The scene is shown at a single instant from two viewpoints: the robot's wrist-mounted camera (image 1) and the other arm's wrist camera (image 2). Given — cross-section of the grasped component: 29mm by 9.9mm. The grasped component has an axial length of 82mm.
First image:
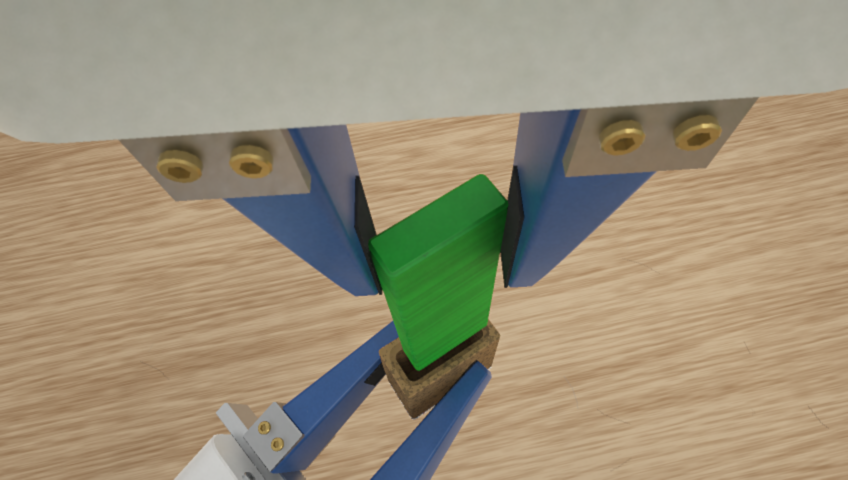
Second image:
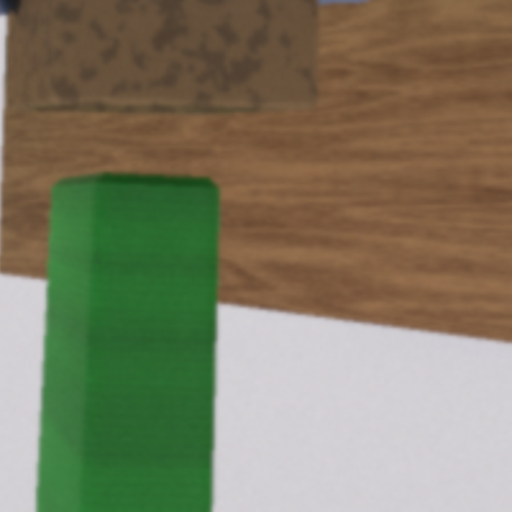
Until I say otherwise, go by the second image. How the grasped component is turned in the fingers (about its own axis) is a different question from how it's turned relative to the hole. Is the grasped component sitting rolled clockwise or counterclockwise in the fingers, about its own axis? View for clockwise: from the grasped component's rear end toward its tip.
Counterclockwise

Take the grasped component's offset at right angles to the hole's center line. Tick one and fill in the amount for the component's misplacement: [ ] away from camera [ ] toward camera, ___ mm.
Away from camera, 1.8 mm

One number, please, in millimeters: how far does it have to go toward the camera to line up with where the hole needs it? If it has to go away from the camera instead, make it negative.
+1.8 mm

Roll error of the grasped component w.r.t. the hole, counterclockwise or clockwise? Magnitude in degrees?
0°

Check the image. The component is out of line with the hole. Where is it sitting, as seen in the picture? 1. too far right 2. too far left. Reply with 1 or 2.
2

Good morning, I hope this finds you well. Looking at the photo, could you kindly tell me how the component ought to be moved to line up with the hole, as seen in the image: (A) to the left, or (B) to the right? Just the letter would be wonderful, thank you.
B

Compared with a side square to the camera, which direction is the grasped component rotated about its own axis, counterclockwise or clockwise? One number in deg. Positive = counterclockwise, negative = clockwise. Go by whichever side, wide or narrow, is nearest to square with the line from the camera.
-10

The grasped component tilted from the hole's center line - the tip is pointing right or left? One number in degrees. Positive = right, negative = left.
+1

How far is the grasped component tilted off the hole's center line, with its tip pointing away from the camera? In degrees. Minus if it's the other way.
+3

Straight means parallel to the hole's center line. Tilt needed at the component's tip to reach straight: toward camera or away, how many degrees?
Toward, 3°
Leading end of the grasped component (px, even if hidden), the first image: (445, 336)
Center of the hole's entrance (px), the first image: (439, 343)
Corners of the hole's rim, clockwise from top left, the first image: (392, 353), (466, 306), (486, 333), (411, 382)
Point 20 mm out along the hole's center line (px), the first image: (439, 322)
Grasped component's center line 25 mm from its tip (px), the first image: (444, 312)
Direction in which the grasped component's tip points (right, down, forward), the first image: [0.05, 0.44, 0.89]
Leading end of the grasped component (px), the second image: (127, 177)
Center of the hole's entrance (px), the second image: (140, 109)
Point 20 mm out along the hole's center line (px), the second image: (136, 354)
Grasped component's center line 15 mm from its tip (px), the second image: (120, 360)
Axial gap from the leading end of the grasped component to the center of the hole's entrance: 5.8 mm
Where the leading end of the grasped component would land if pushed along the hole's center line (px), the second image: (128, 110)
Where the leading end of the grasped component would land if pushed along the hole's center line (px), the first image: (445, 341)

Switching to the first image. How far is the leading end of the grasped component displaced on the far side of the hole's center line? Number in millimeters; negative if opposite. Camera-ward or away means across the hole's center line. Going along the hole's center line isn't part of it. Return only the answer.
+0.6
